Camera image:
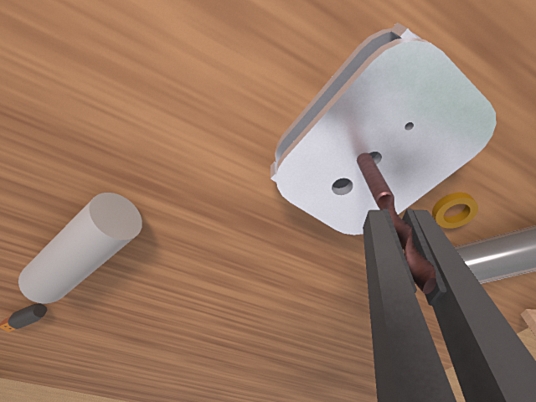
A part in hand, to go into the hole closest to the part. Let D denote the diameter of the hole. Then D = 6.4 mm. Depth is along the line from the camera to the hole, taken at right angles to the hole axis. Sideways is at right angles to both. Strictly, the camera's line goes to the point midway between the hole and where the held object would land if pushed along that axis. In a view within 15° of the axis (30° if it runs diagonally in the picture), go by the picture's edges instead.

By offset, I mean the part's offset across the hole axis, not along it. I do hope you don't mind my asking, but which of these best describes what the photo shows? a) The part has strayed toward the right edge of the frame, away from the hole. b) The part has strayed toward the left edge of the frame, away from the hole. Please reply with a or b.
b
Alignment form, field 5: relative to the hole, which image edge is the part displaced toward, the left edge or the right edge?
Left edge
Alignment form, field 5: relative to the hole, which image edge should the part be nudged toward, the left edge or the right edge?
Right edge
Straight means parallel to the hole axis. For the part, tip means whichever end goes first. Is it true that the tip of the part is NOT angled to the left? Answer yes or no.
no
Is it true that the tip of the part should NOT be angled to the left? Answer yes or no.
yes
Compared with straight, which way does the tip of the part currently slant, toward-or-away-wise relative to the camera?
Away from the camera
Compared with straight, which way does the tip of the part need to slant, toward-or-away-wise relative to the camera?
Toward the camera
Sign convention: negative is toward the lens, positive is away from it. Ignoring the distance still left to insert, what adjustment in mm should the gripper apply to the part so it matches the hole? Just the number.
2.1
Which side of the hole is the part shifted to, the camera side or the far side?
The camera side, 2.1 mm.
